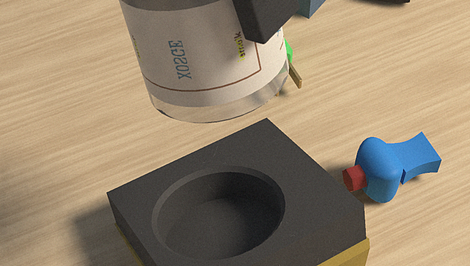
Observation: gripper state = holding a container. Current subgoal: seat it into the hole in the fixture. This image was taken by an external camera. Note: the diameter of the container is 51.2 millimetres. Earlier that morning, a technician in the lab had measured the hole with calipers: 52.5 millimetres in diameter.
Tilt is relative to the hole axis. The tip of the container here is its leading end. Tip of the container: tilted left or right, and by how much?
Right by 3°

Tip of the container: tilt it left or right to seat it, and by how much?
Left by 3°

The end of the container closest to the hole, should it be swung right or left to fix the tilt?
It should be swung left.

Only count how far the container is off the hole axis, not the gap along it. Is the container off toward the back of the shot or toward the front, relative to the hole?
Toward the front

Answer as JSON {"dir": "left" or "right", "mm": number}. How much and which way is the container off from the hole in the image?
{"dir": "right", "mm": 10.4}

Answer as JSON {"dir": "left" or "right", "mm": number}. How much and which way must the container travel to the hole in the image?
{"dir": "left", "mm": 10.4}

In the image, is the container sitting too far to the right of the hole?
Yes
